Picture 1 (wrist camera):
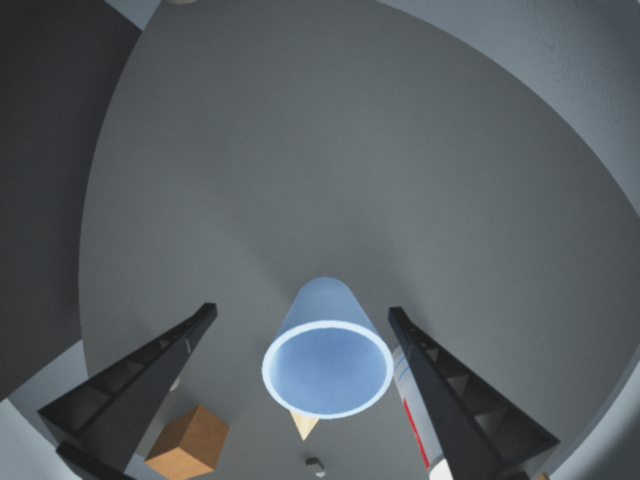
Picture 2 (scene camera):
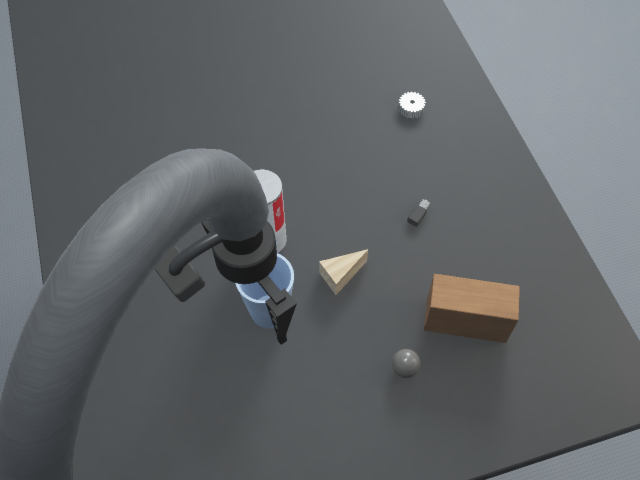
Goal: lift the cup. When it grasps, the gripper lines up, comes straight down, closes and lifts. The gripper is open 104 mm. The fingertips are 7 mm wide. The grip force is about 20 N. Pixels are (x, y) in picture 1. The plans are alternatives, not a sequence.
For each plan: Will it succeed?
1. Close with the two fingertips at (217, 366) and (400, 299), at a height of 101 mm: No.
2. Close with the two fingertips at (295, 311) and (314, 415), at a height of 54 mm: No.
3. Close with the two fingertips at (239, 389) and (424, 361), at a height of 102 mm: No.
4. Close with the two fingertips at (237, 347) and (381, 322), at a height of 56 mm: Yes.
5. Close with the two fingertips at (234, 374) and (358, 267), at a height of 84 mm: No.
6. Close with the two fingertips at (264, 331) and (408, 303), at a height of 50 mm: Yes.
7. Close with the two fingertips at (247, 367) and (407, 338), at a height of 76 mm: Yes.
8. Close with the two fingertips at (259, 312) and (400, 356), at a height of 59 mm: Yes.
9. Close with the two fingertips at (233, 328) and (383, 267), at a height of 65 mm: No.
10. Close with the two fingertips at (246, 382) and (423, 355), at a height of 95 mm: Yes.
